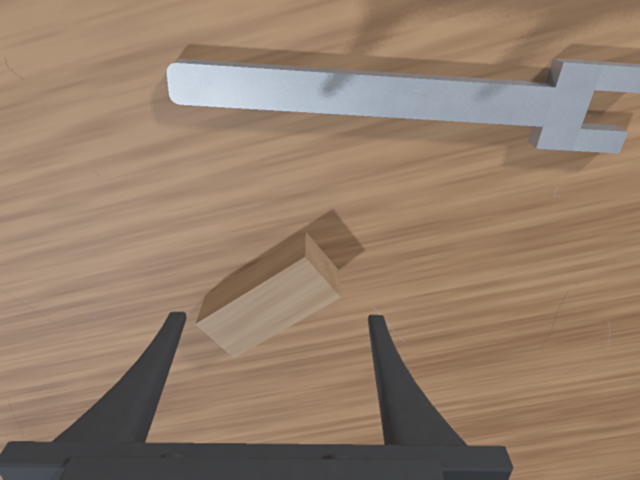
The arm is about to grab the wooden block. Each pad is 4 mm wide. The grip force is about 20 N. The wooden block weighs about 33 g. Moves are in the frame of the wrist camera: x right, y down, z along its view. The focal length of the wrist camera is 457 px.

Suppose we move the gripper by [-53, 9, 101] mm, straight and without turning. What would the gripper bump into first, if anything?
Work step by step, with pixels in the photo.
Path of the gripper's tip: [277, 316] to [197, 302]
Height above the table: 96 mm to 13 mm
After 100 mm, a finger hits the wooden block at [262, 307].
Answer: The wooden block

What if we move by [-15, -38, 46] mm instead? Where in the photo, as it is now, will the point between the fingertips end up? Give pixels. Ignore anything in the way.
[252, 209]

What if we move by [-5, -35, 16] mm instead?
[267, 213]

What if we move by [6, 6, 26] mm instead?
[300, 320]

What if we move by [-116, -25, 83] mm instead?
[62, 241]

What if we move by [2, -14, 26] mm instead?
[288, 268]

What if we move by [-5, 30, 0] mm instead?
[262, 407]

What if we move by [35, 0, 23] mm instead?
[376, 306]
